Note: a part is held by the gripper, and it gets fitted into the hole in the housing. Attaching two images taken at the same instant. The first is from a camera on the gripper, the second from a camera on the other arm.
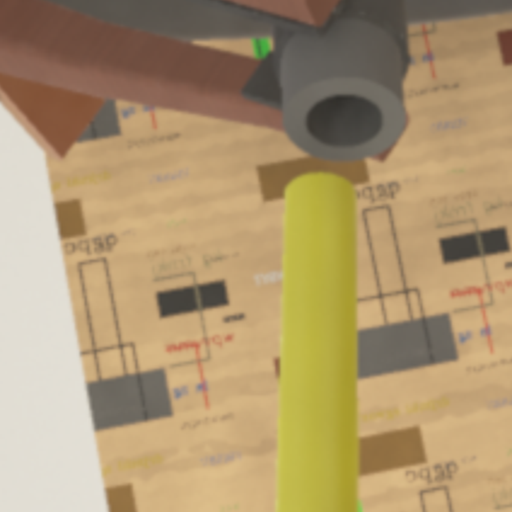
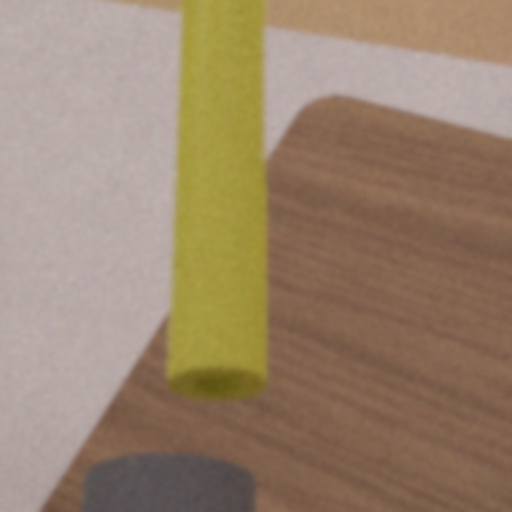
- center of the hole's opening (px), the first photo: (344, 121)
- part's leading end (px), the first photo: (320, 195)
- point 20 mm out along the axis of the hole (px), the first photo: (349, 222)
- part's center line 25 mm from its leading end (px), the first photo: (319, 327)
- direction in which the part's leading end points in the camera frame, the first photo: [-0.02, -0.90, 0.44]
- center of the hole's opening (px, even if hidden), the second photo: (170, 481)
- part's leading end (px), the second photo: (217, 385)
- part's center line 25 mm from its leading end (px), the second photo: (220, 198)
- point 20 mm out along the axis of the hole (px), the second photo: (176, 325)
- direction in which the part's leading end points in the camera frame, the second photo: [0.00, 0.85, -0.52]
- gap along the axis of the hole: 10 mm
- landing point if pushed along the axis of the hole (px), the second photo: (215, 465)
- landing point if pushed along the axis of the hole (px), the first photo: (319, 149)
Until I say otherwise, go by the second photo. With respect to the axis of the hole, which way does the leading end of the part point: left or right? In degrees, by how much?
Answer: 0 degrees
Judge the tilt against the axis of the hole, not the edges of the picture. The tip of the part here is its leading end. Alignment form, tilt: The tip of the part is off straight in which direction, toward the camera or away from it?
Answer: The tip is off straight by 2° away from the camera.
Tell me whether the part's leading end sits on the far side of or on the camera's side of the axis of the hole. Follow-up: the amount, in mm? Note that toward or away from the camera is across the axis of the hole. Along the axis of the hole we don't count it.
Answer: 6 mm to the camera's side
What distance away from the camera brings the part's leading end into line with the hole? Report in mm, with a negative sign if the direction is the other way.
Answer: +6
